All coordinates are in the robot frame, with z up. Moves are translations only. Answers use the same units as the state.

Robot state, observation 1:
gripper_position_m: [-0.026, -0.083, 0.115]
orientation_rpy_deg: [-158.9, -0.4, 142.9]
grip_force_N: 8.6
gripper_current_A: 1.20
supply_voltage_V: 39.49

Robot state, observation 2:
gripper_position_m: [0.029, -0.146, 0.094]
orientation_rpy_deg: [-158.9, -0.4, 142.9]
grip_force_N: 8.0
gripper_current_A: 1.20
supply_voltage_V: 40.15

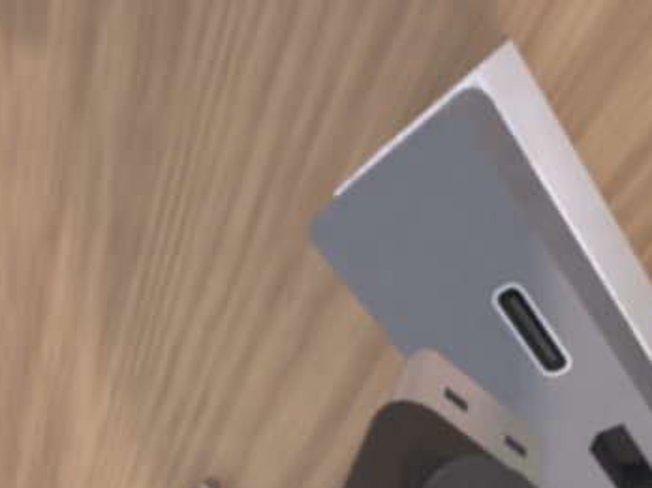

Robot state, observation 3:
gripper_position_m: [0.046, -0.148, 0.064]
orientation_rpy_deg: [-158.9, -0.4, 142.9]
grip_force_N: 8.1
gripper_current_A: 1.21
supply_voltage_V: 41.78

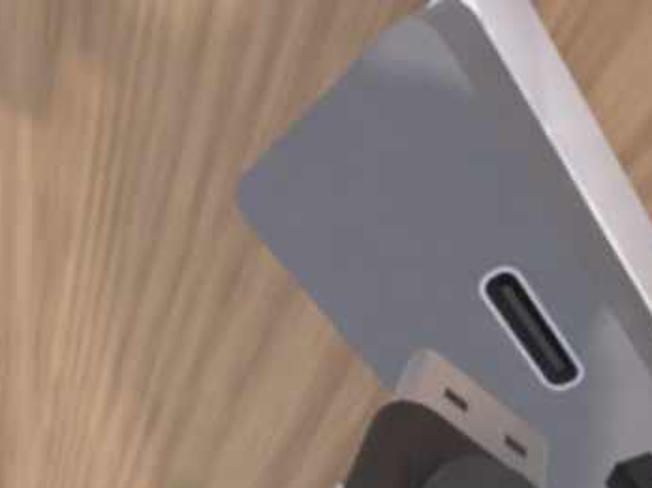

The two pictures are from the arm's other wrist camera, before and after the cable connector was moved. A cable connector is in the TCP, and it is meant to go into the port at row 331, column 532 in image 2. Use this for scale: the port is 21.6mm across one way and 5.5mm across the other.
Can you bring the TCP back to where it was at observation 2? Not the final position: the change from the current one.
[-0.017, 0.002, 0.030]
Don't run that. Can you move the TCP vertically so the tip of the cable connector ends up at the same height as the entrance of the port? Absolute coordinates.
[0.046, -0.148, 0.038]
